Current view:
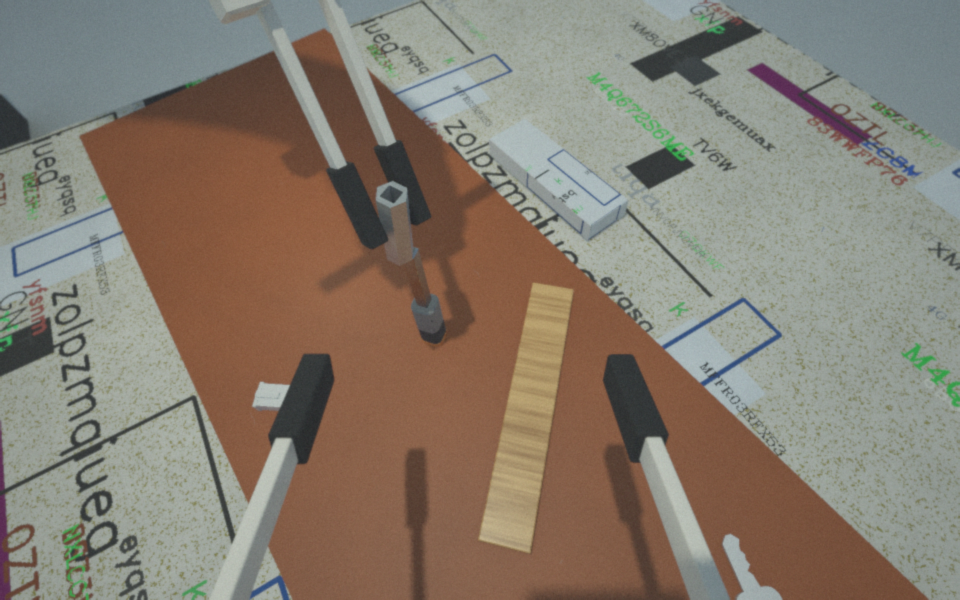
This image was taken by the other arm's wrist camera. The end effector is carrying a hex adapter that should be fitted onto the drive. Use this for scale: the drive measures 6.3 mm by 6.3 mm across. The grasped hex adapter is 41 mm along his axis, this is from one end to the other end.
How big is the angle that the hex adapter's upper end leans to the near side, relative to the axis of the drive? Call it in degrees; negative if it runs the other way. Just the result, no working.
4
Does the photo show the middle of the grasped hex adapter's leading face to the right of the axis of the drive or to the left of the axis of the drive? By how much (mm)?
left, 4.3 mm
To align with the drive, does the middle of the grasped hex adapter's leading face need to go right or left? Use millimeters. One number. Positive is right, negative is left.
4.3
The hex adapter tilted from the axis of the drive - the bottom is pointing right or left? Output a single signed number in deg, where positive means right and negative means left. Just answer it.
-5
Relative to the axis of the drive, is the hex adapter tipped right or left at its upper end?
right
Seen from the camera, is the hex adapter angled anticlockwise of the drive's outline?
No
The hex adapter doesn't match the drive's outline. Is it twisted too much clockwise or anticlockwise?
clockwise
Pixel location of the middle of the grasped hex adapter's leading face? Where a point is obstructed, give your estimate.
[400, 254]
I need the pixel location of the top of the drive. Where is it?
[409, 250]
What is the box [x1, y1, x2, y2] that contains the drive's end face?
[401, 245, 416, 256]
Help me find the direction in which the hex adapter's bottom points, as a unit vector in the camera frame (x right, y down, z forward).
[-0.06, 0.48, 0.88]
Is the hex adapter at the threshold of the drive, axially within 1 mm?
yes
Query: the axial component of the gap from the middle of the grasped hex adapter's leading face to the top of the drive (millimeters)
0.9 mm
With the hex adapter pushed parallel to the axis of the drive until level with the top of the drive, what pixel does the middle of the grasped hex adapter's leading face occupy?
[400, 255]
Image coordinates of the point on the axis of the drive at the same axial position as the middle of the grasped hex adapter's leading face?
[408, 249]
